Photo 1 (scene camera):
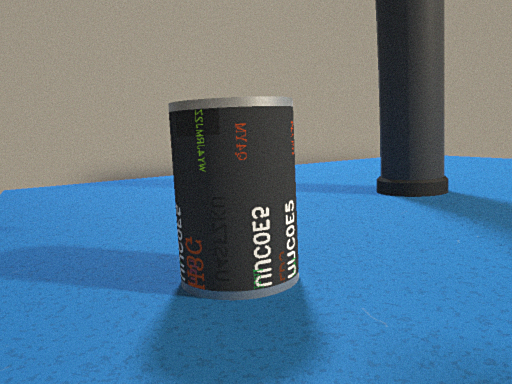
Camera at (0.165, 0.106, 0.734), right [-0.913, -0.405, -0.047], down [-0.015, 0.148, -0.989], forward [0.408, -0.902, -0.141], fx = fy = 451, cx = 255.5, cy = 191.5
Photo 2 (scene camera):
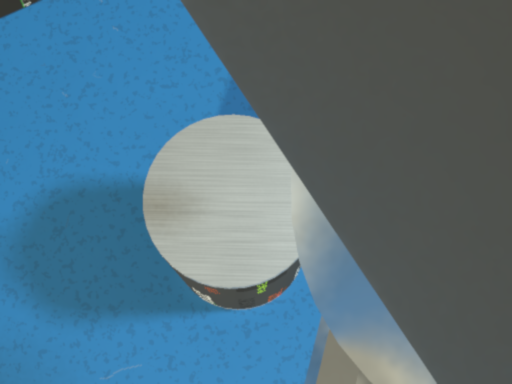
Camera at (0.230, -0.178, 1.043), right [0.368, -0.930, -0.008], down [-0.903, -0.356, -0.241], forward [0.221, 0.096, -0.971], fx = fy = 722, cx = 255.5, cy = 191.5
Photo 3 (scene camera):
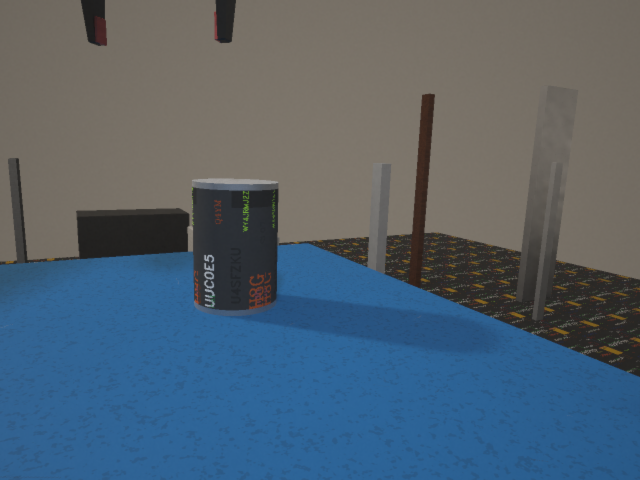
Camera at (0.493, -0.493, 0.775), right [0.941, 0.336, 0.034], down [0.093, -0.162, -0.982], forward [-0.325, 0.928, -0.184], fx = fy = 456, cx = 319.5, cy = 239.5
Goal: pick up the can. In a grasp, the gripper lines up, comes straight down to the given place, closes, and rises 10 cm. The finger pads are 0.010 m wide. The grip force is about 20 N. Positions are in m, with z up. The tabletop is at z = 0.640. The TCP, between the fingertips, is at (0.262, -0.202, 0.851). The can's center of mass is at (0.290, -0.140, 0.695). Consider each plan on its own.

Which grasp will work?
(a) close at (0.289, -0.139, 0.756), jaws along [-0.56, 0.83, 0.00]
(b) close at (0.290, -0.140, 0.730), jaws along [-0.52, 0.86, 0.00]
(b)

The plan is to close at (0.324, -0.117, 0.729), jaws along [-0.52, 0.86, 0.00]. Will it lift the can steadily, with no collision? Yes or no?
No

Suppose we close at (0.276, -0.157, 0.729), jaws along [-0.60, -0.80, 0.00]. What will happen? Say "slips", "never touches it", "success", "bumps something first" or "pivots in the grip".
bumps something first

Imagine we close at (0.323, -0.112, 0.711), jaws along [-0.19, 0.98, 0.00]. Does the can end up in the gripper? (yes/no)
no

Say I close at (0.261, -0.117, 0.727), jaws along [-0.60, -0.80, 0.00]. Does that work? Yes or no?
No

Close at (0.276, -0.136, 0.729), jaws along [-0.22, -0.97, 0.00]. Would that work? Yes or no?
Yes

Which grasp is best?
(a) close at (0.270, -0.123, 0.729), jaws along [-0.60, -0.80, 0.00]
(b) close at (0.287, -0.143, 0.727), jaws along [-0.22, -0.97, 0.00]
(b)

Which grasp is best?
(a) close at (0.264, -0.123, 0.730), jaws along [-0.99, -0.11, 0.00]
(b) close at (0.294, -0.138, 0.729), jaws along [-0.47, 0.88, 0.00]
(b)

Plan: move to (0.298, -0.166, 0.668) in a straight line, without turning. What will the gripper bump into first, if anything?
The can

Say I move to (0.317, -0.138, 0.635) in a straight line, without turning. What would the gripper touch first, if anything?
The can
